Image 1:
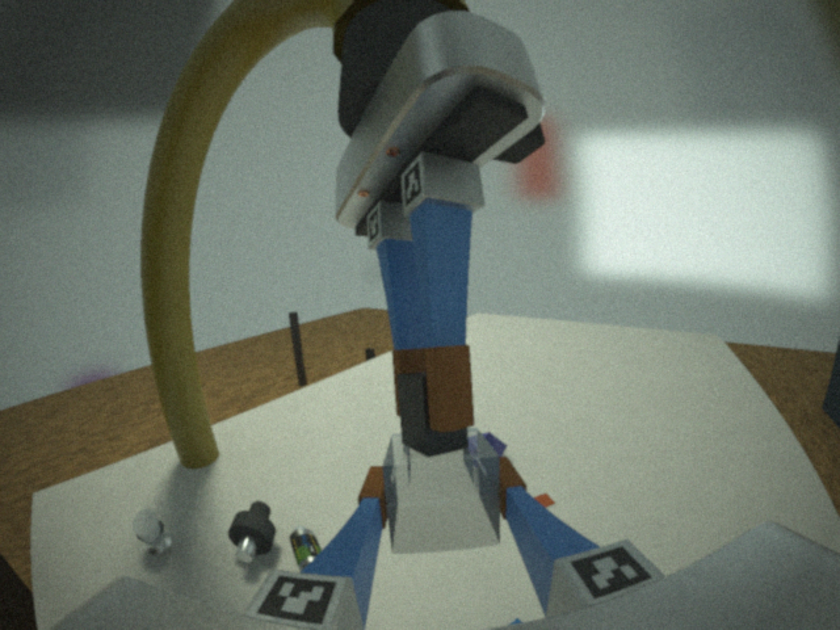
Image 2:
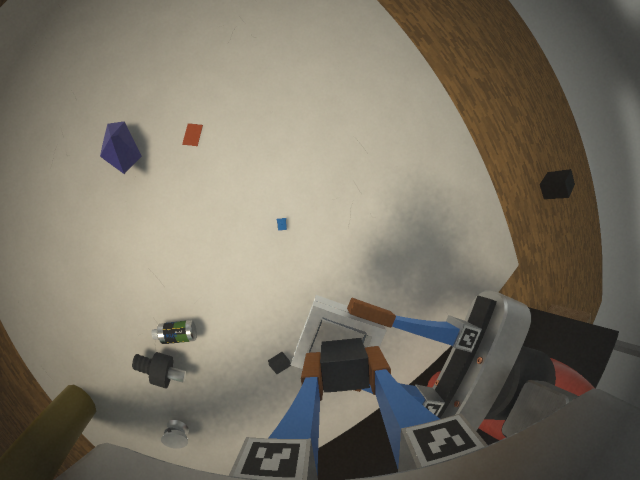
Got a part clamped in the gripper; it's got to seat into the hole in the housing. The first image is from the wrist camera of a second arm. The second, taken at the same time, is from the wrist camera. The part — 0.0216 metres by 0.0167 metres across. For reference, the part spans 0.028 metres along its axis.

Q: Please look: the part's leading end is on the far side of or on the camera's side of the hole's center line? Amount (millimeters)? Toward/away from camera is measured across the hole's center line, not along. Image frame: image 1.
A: 3.1 mm to the camera's side

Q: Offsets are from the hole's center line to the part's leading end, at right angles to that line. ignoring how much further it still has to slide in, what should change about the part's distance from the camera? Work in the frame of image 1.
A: make it farther

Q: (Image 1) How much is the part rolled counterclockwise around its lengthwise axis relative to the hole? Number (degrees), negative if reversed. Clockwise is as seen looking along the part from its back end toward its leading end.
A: 26
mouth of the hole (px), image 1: (437, 444)
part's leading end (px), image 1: (433, 446)
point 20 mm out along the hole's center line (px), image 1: (434, 393)
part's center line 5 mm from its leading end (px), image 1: (433, 433)
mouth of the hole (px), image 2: (338, 349)
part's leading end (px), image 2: (342, 353)
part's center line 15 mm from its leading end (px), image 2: (343, 364)
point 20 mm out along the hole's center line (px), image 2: (339, 364)
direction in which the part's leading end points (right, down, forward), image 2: [0.03, 0.04, 1.00]
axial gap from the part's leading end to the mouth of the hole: 0.2 mm
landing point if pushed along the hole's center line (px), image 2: (342, 353)
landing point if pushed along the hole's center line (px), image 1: (433, 446)

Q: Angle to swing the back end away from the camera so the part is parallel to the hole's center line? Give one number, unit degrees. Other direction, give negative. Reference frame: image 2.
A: 0

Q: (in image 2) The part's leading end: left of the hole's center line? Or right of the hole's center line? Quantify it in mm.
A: 2.0 mm right
